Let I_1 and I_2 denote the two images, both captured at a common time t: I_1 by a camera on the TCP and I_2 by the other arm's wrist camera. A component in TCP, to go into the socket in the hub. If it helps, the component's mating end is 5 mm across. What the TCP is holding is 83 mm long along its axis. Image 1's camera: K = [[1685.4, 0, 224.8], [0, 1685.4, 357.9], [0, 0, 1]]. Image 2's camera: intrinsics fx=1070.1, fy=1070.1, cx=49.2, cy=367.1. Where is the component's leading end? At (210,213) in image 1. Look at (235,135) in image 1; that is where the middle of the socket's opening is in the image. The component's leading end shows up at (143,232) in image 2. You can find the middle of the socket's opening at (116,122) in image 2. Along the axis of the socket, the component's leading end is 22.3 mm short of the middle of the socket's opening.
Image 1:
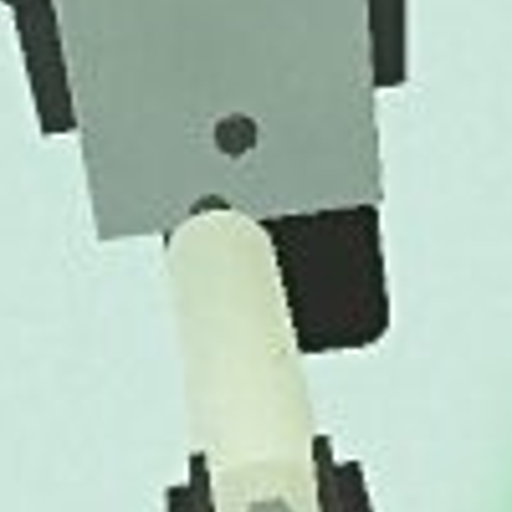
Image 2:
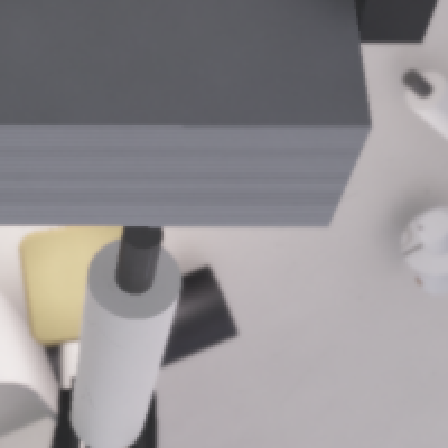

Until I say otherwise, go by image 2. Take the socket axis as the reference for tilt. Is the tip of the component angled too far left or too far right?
Too far right

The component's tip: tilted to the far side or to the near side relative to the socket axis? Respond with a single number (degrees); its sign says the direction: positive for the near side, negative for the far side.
-2

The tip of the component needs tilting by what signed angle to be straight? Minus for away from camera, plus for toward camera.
+2°

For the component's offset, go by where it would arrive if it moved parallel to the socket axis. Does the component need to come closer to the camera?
Yes.

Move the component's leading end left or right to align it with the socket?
left

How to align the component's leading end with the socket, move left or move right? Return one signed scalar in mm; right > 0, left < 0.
-4.2
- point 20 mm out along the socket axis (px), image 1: (247,207)
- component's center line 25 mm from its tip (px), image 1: (232,328)
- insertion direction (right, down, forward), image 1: [-0.06, -0.53, 0.85]
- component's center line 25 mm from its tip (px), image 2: (124,330)
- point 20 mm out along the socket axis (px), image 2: (107,228)
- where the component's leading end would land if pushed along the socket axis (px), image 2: (159,114)
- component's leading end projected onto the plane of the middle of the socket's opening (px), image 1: (200,133)

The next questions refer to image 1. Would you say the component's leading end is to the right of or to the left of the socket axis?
left

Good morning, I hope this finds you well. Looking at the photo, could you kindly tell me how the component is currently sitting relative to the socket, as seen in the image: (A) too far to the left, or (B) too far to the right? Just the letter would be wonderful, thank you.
A
